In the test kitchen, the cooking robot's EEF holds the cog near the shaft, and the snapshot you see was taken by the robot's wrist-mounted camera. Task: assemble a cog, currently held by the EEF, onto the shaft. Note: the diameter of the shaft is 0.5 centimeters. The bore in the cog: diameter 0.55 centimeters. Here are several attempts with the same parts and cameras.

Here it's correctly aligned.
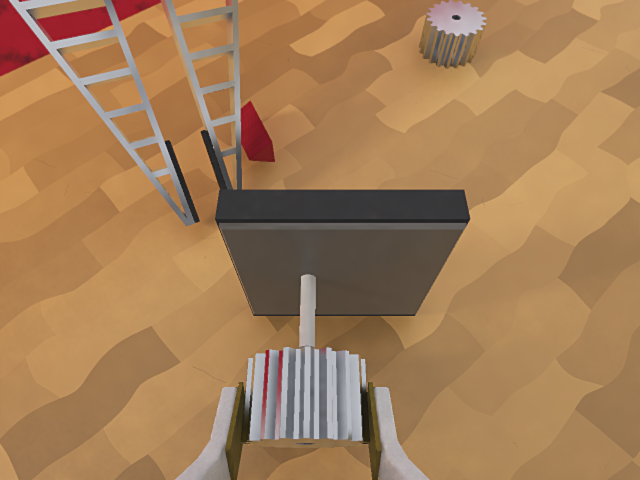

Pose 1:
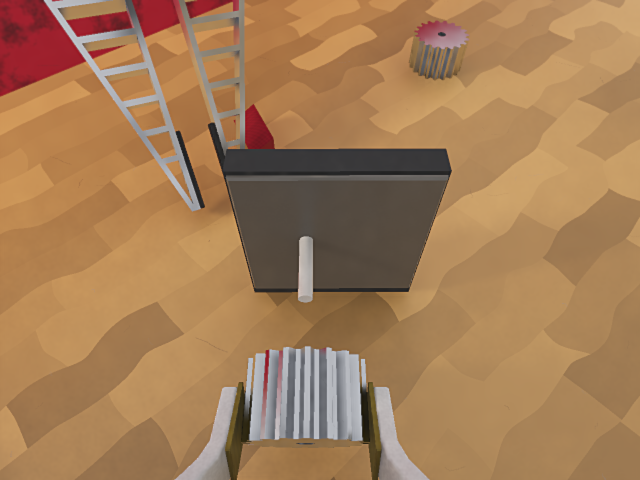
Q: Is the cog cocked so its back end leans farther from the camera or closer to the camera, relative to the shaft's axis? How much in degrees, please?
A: 5° farther
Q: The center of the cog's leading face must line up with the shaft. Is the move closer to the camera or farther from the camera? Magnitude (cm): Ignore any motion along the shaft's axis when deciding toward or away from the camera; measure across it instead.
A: 0.1 cm closer
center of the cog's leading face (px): (306, 362)
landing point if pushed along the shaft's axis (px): (307, 300)

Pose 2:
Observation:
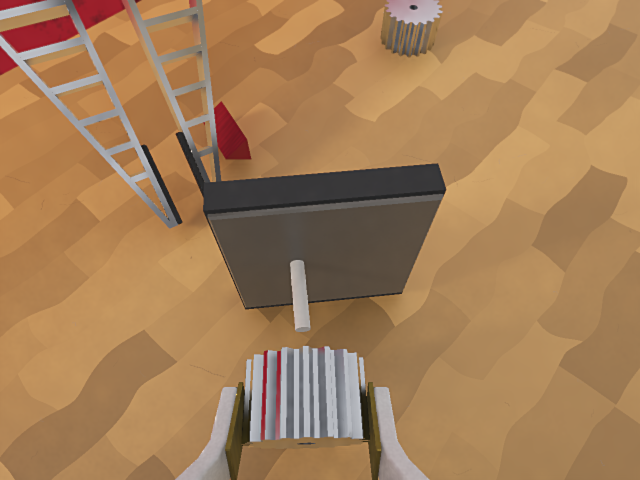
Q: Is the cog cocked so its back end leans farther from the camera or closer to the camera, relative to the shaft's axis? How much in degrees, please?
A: 0°
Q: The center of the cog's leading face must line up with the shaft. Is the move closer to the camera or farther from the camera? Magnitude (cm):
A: 0.1 cm farther
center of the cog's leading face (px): (305, 362)
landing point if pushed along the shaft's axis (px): (302, 328)

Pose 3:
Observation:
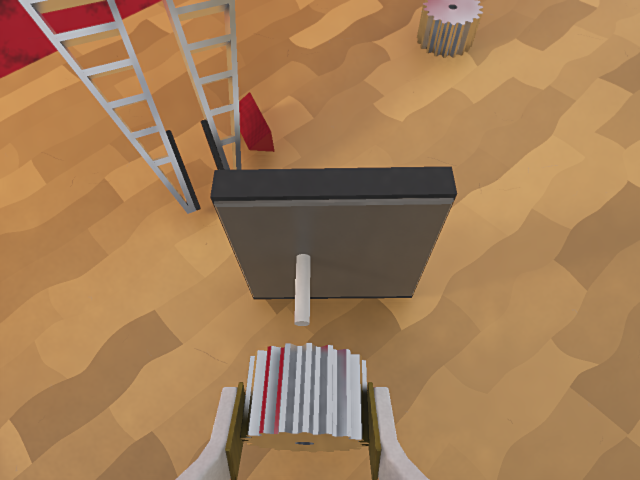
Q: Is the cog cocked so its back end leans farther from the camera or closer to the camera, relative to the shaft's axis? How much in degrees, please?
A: 4° closer
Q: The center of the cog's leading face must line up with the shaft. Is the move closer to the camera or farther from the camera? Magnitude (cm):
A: 0.0 cm
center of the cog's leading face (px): (308, 363)
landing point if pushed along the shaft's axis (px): (308, 324)

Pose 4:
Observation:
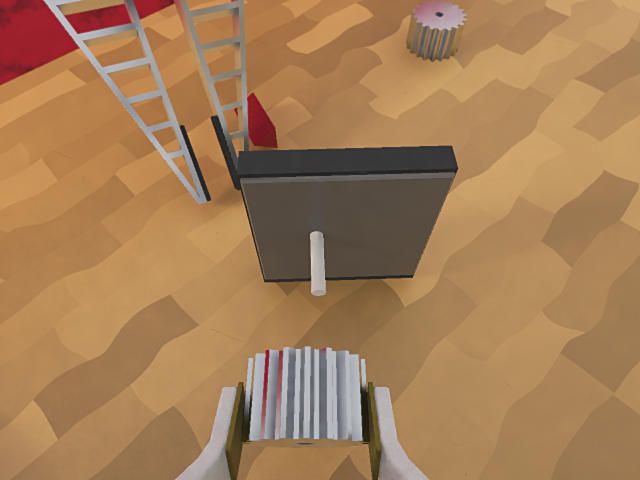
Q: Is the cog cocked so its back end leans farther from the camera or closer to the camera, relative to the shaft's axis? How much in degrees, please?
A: 2° farther
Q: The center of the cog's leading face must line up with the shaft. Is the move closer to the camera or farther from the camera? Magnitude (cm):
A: 0.6 cm farther
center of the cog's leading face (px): (306, 362)
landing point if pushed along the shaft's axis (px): (305, 286)

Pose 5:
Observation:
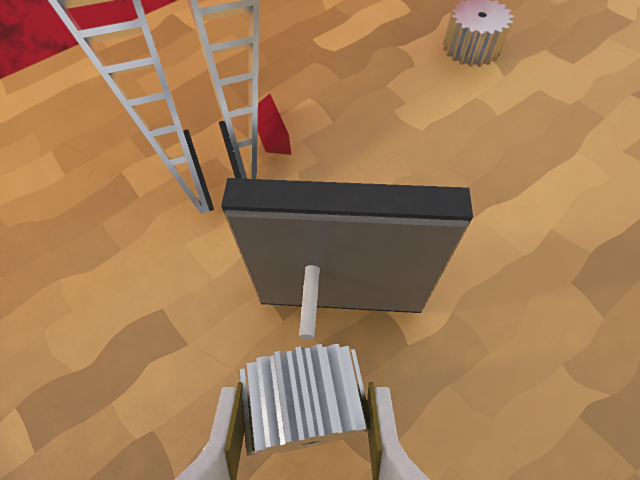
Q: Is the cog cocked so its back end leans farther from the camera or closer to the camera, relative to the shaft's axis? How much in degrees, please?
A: 1° closer
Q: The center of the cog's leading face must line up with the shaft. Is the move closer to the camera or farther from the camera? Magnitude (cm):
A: 0.1 cm farther
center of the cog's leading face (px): (298, 363)
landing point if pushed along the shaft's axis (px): (300, 335)

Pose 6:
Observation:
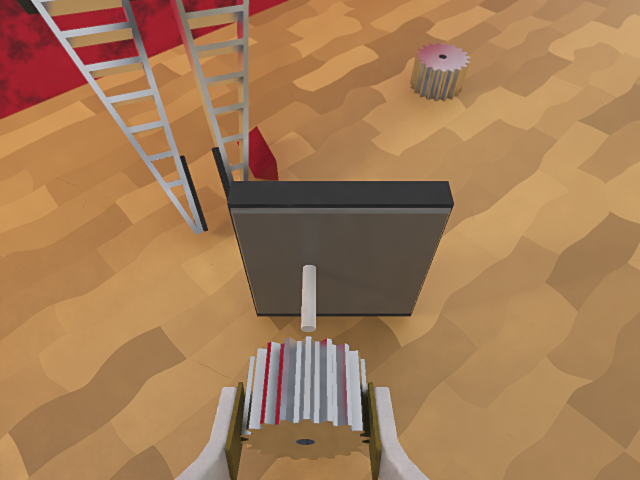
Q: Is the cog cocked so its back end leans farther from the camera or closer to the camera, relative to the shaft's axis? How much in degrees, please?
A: 5° closer
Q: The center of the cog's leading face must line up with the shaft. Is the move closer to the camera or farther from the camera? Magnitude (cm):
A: 0.3 cm farther
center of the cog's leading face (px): (307, 365)
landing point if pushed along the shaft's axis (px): (308, 325)

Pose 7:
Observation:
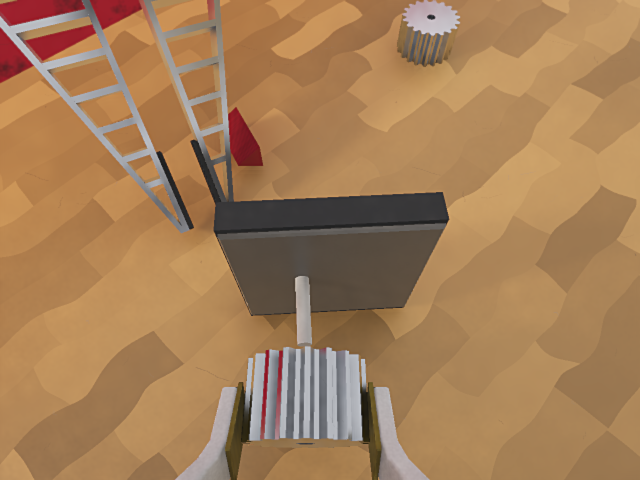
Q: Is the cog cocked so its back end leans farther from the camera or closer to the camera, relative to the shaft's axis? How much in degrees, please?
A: 1° closer
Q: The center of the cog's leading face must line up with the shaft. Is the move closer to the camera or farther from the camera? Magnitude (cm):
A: 1.0 cm farther
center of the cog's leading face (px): (306, 362)
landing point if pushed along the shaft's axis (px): (305, 336)
